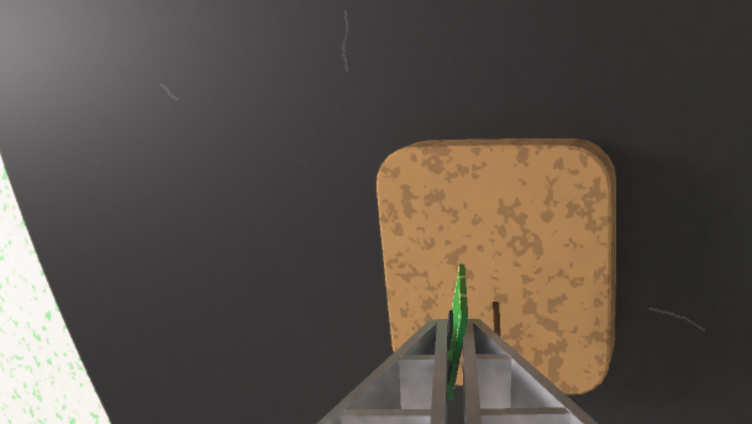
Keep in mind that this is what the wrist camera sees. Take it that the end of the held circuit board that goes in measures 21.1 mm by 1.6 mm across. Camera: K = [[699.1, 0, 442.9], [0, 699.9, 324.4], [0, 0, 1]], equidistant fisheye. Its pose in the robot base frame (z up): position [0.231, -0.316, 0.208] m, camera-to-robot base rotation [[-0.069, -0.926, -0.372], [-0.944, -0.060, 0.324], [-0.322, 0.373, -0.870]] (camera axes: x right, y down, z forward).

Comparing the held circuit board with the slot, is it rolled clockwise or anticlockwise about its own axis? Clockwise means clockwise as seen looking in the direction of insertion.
clockwise

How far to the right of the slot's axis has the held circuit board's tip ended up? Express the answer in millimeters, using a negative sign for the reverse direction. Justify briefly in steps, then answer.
Tip at [455, 299], slot at [497, 334]
Gap along the axis ≈ 19.9 mm
Pushed straight in, it lands at [475, 277]
Its miss has a component of 23.2 px to the left
Scale that way ≈ 3.17 px/mm
Offset = 23.2 / 3.17 = 7.3 mm
Final answer: -7.3

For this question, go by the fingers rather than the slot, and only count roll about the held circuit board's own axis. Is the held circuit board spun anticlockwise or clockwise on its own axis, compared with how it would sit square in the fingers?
clockwise

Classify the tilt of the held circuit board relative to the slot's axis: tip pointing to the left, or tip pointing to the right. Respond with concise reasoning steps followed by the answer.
Tip at [455, 299]
30 mm back along its center line: [456, 340]
If it were straight, that would be at [417, 342]
The difference has a component of 37.3 px to the right
At about 4.0 px/mm, that's 37.3 / 4.0 = 9.3 mm
Its tail end leans asin(9.3 / 30) = 18° that way, so its tip points to the left
Final answer: left

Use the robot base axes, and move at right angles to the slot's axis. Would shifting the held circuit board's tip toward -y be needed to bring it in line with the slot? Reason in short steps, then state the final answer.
Move to the right ≈ 7.3 mm, along [-0.07, -1.00, 0.00]
Move toward the bottom of the picture ≈ 17.8 mm, along [-1.00, 0.07, 0.00]
y: 7.3 × -1.0 + 17.8 × 0.07 = -6.1 mm
Final answer: yes

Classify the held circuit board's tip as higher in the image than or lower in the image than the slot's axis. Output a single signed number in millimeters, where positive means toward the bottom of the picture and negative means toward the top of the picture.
-17.8

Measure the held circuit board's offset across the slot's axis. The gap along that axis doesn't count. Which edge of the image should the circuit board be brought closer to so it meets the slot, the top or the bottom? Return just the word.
bottom

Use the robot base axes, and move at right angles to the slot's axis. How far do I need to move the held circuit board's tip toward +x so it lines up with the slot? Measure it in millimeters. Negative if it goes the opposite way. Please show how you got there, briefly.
Move to the right ≈ 7.3 mm, along [-0.07, -1.00, 0.00]
Move toward the bottom of the picture ≈ 17.8 mm, along [-1.00, 0.07, 0.00]
x: 7.3 × -0.07 + 17.8 × -1.0 = -18.3 mm
Final answer: -18.3

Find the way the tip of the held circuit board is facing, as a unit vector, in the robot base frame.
[-0.02, 0.31, -0.95]

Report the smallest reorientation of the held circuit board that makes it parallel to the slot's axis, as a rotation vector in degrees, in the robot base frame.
[-18, -1, 0]
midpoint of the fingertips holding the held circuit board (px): [455, 342]
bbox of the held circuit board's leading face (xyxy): [446, 263, 464, 335]
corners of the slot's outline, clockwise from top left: [492, 301], [499, 301], [501, 366], [495, 365]
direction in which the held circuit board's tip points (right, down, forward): [0.01, -0.36, 0.93]
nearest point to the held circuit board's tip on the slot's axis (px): [479, 361]
